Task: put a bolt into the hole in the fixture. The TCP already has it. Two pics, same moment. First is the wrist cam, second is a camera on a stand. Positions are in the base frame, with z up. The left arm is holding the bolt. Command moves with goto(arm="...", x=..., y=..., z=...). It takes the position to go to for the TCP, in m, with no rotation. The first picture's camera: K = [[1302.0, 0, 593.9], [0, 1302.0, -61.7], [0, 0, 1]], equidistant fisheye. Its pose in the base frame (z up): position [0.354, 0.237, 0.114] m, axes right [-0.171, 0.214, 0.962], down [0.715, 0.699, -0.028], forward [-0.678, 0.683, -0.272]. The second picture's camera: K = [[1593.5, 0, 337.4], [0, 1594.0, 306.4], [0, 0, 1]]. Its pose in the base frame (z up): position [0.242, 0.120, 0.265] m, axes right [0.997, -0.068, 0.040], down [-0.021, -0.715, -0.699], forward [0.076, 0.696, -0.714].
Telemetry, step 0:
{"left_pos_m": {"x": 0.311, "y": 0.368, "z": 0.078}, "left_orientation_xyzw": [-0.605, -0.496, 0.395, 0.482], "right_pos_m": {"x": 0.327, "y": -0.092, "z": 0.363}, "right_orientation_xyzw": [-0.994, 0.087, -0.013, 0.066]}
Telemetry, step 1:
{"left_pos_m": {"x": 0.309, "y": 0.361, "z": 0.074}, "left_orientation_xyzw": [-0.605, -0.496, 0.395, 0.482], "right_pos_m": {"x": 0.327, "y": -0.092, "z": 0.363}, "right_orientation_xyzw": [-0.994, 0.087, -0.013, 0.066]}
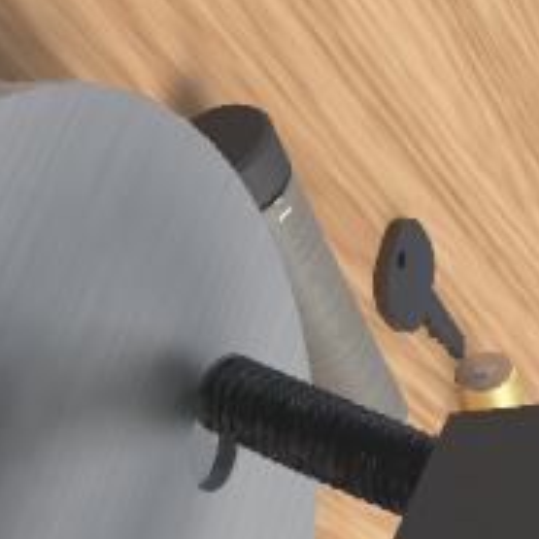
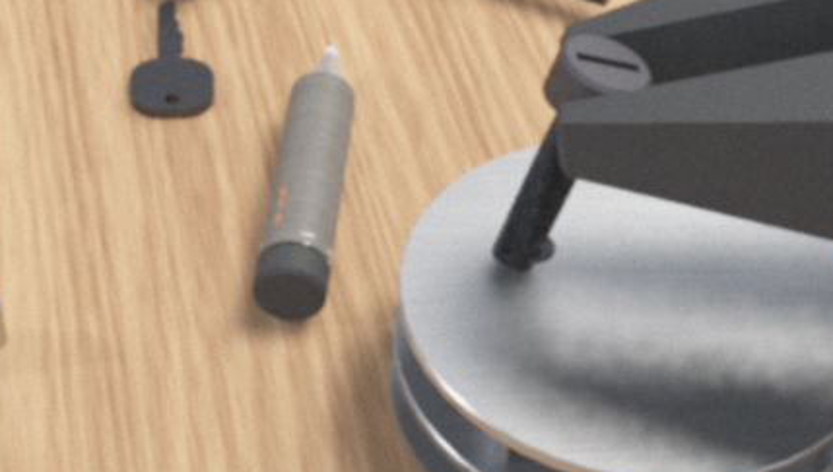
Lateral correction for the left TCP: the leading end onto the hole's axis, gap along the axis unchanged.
goto(arm="left", x=0.314, y=0.367, z=0.074)
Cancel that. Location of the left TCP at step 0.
{"x": 0.311, "y": 0.368, "z": 0.078}
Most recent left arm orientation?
[-0.605, -0.496, 0.395, 0.482]
